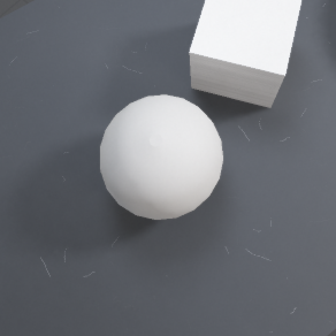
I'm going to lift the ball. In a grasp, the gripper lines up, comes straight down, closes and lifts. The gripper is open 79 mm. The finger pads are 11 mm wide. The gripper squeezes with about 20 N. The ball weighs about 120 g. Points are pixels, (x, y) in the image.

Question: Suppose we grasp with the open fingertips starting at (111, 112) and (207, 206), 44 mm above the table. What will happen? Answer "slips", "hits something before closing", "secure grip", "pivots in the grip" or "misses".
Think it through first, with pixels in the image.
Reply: Way in: clear.
The fingers overlap it by 28 mm from their tips.
Width at the pads: 69 mm
Once gripped, the pads press on it about 10° from head-on.
Weight: about 120 g
Center of mass: (161, 156), 3 mm horizontally from the middle of where it's gripped
The pads can hold that.
Answer: secure grip
